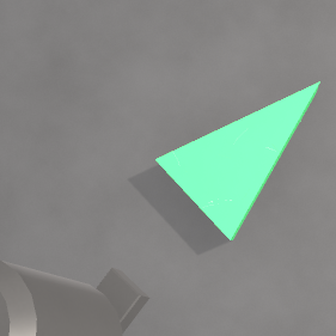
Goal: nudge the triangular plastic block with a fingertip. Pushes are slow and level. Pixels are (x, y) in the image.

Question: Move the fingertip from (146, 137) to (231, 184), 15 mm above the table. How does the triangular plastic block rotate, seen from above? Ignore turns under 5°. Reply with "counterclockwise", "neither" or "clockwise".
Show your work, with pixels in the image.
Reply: In the image, it goes mostly right.
The center of mass is at (236, 163).
The push's line passes below the center of mass.
Pushing right, below the center of mass, turns it counterclockwise.
Answer: counterclockwise
